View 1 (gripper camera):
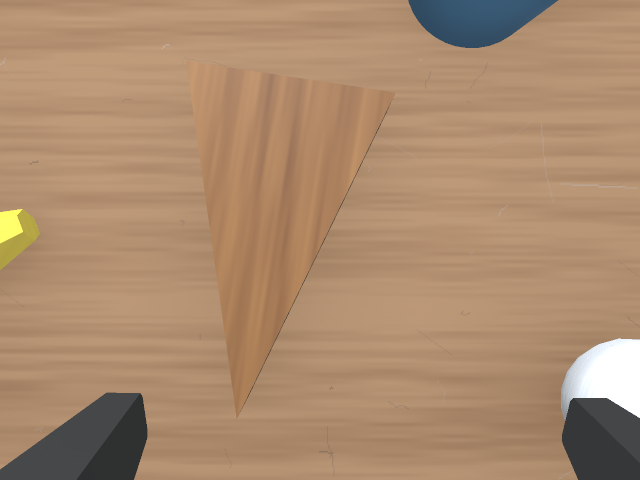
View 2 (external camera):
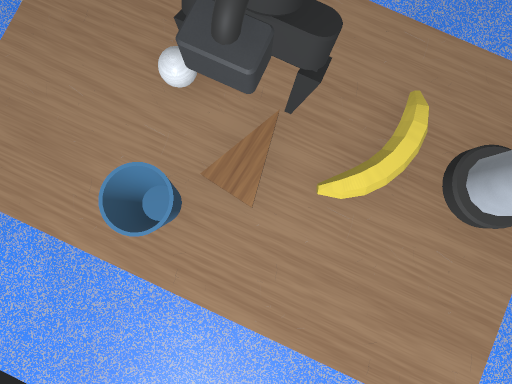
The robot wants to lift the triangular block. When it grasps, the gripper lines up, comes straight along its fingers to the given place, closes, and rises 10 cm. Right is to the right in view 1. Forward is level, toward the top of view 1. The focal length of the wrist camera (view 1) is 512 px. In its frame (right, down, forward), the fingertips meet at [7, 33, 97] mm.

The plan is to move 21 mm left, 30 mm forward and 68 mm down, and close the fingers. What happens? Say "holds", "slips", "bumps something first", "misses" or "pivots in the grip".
holds

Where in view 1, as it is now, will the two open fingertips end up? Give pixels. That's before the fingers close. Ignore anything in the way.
[154, 260] and [400, 263]
